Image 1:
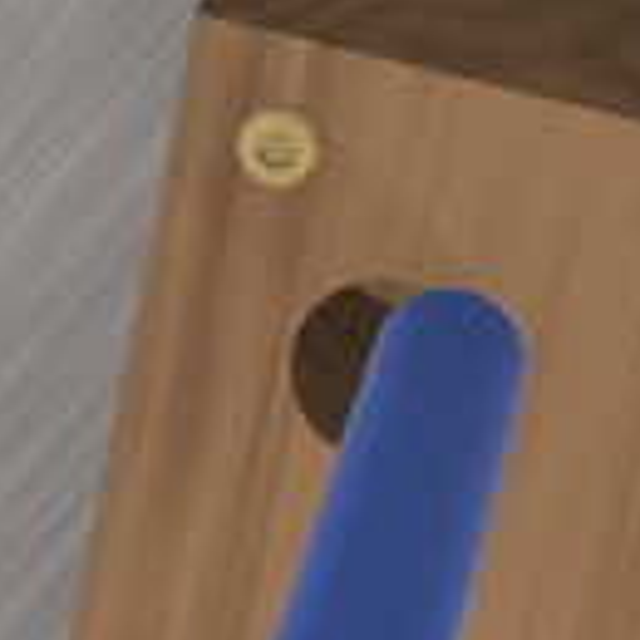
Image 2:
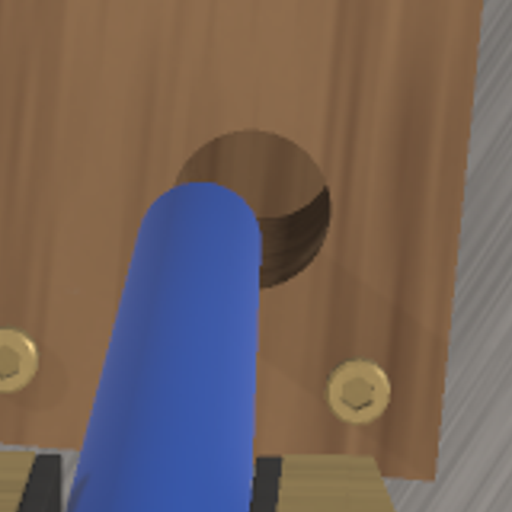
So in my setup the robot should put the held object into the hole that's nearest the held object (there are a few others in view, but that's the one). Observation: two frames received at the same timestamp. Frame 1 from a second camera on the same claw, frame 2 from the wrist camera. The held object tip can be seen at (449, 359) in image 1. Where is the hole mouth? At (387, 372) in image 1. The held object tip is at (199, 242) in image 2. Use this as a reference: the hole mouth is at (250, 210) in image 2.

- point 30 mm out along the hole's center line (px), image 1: (332, 612)
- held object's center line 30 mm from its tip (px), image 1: (378, 595)
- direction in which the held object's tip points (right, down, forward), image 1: [0.09, -0.45, 0.89]
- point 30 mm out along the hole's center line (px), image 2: (222, 322)
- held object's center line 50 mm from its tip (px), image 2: (164, 480)
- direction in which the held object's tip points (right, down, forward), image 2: [-0.08, -0.03, 1.00]
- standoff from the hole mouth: 1 mm
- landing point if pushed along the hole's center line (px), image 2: (200, 238)
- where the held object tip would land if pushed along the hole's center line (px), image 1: (451, 349)

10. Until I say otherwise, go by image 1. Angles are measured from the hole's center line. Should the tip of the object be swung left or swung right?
It should be swung left.

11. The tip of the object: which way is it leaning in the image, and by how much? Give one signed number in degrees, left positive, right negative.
-2°

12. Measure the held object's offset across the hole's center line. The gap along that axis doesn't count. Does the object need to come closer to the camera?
No.

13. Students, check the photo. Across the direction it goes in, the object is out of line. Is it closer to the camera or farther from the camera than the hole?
Closer
